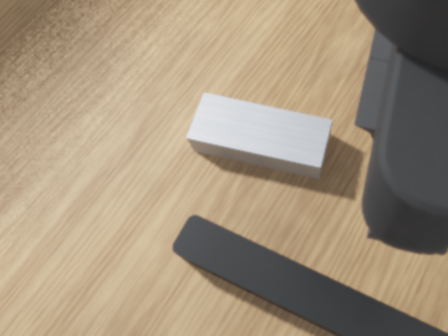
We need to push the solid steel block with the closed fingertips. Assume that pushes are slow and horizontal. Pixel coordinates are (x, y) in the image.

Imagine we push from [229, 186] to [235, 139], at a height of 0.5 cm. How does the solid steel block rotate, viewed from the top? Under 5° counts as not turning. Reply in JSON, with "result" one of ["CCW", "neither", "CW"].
{"result": "CW"}
